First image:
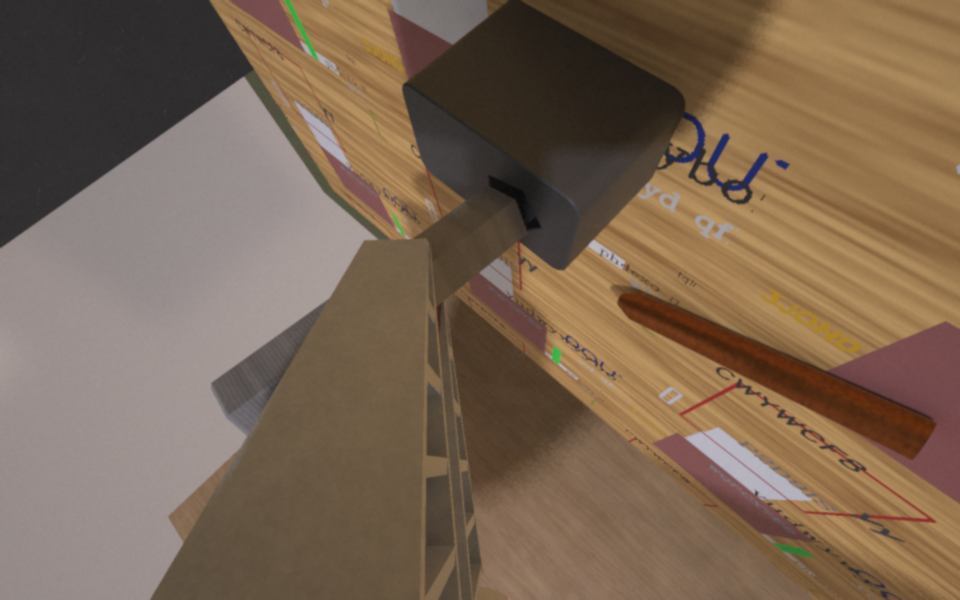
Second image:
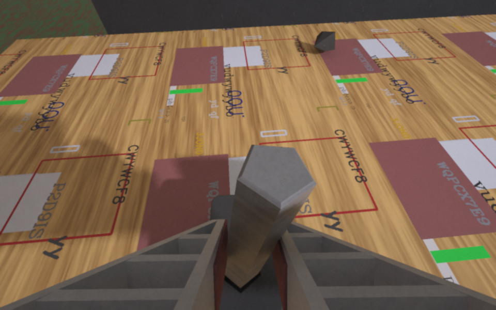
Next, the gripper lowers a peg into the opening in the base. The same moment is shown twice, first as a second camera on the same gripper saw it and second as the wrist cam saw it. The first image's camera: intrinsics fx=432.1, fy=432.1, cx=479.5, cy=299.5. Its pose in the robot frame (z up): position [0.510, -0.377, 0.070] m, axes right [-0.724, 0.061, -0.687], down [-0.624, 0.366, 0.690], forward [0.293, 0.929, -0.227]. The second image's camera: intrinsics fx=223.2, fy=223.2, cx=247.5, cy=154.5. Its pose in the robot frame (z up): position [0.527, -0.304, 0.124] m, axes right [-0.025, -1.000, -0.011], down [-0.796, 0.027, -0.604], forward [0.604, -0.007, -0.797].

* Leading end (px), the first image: (506, 212)
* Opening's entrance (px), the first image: (512, 206)
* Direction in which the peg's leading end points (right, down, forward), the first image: [0.72, -0.60, 0.34]
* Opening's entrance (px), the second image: (240, 268)
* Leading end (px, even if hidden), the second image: (240, 267)
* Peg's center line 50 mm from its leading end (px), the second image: (264, 201)
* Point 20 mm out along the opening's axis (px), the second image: (237, 255)
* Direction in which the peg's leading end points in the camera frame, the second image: [-0.12, 0.64, 0.76]
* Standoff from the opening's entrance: 2.0 mm
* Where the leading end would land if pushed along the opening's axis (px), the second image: (240, 268)
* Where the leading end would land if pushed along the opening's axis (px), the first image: (512, 206)

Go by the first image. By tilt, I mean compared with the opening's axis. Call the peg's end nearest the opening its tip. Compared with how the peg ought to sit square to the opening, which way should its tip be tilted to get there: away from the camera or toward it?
Toward it

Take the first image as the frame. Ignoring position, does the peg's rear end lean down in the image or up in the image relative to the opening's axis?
Up

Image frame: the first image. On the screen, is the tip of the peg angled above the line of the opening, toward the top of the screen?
No
